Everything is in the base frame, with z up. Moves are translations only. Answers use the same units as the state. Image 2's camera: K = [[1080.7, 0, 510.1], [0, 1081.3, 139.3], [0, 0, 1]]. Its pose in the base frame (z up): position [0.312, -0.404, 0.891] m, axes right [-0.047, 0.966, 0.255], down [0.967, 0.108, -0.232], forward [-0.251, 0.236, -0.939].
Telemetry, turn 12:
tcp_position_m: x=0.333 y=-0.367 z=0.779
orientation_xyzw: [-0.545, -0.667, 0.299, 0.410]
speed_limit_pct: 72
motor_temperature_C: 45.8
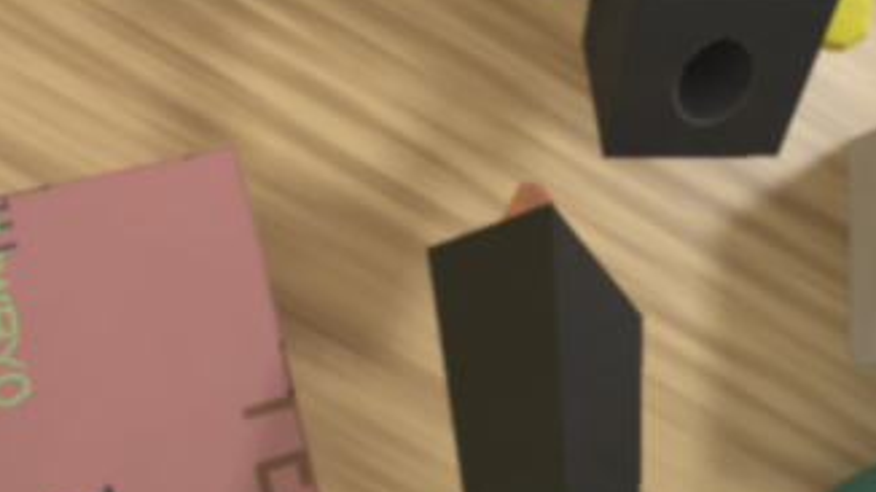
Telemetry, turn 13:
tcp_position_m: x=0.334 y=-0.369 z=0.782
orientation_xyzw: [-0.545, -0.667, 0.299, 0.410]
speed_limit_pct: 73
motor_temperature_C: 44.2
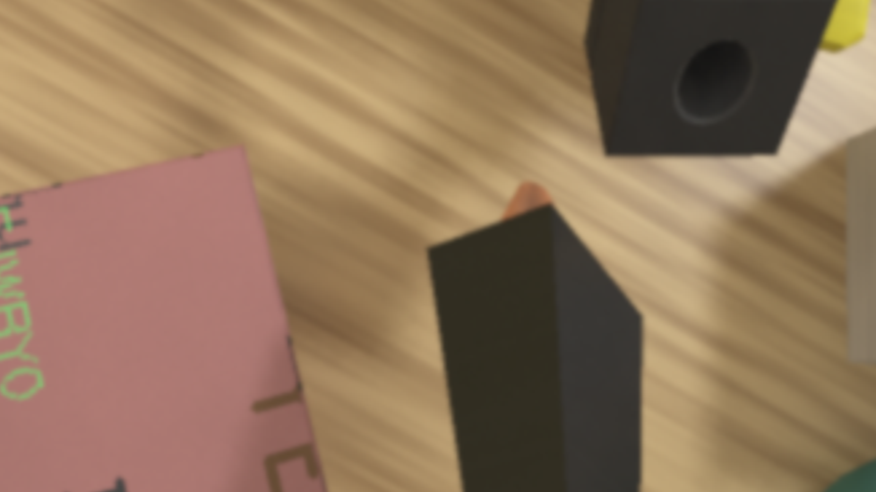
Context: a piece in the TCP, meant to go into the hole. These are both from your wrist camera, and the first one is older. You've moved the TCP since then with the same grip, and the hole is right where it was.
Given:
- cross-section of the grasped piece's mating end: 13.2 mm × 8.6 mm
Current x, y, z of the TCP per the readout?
x=0.334 y=-0.369 z=0.782
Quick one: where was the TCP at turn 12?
x=0.333 y=-0.367 z=0.779
